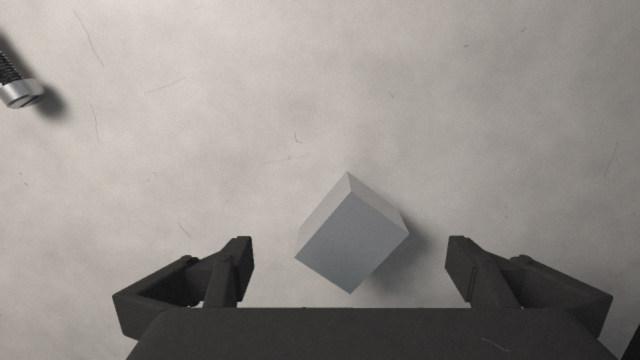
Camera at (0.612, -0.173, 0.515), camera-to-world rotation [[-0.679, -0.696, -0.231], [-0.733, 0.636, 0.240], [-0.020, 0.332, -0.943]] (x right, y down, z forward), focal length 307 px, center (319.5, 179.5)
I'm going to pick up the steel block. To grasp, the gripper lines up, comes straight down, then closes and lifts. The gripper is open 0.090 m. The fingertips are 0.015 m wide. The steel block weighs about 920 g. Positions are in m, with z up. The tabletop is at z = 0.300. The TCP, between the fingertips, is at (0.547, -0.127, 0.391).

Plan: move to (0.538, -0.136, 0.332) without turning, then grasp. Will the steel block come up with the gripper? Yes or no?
No
